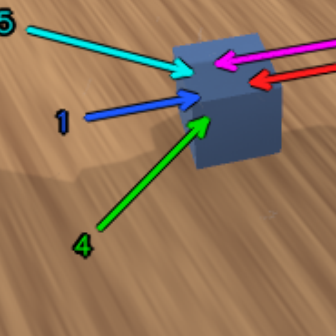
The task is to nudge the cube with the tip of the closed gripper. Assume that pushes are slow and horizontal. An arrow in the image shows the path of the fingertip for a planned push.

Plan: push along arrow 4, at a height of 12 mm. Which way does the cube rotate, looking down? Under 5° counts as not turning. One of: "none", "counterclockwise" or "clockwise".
none
